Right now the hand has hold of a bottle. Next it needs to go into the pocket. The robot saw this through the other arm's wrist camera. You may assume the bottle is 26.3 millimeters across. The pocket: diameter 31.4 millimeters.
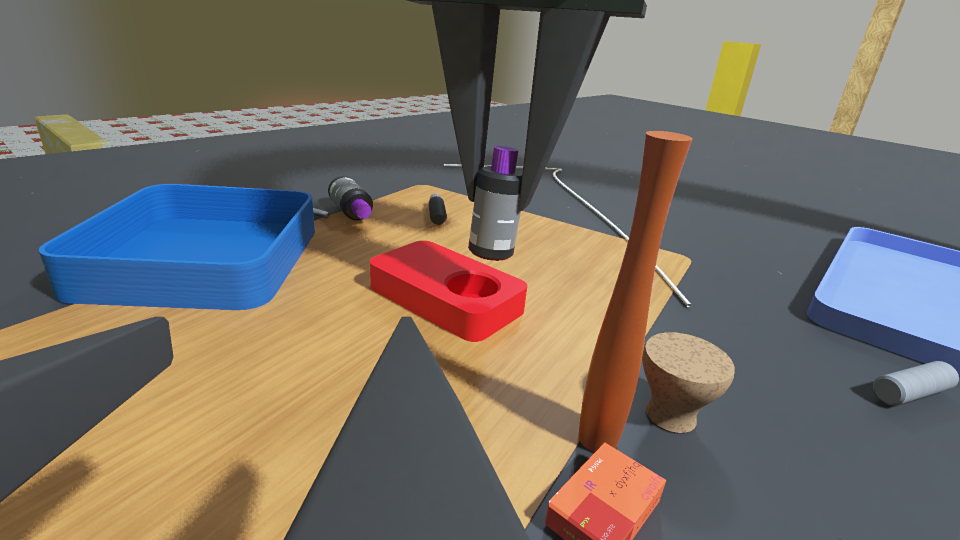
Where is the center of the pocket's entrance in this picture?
[472, 283]
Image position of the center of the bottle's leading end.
[490, 253]
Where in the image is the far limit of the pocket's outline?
[474, 271]
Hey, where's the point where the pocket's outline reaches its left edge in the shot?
[447, 281]
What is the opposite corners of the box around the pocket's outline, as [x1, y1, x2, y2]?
[447, 271, 498, 296]
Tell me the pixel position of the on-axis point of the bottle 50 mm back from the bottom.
[503, 166]
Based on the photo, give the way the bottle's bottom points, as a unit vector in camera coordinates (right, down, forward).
[-0.13, 0.92, 0.37]
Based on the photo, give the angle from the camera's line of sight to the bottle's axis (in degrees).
70°
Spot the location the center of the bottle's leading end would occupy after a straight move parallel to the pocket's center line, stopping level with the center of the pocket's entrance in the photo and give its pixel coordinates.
[487, 290]
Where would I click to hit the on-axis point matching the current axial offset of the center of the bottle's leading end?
[475, 246]
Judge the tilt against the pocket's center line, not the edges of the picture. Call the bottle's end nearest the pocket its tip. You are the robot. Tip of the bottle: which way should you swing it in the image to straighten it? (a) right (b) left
a
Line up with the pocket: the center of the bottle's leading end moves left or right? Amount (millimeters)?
left, 9 mm
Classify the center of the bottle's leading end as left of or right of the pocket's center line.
right
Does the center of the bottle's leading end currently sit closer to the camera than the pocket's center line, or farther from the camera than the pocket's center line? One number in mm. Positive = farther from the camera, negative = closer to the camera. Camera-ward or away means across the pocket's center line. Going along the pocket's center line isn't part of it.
-7
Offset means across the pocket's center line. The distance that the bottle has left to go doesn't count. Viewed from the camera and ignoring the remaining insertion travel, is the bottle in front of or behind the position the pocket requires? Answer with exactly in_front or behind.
in_front
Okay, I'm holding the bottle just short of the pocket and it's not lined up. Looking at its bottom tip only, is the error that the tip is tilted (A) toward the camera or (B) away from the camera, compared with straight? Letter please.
A
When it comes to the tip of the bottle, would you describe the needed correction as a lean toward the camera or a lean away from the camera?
Away
